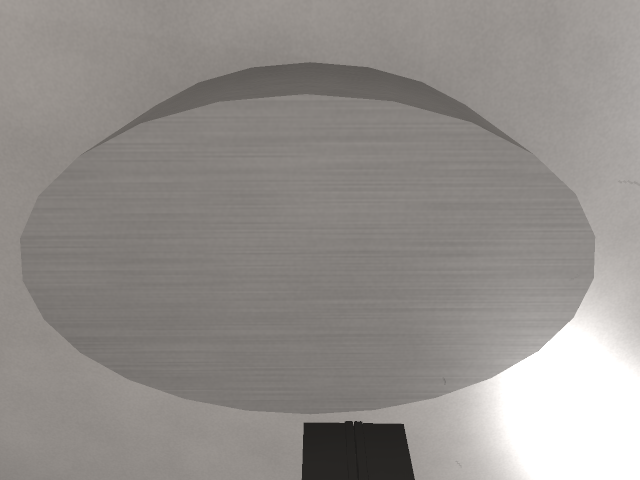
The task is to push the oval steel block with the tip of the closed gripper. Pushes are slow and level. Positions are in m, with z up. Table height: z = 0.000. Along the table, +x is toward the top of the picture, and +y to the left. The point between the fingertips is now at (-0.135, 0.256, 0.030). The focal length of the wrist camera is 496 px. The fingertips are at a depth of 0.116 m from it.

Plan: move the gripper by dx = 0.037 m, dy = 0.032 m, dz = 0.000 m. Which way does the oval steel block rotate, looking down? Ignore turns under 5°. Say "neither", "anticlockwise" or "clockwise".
clockwise

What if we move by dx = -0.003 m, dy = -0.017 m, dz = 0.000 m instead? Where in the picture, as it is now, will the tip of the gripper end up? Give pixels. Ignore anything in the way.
(424, 453)

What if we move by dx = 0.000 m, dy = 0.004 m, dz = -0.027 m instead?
(330, 368)
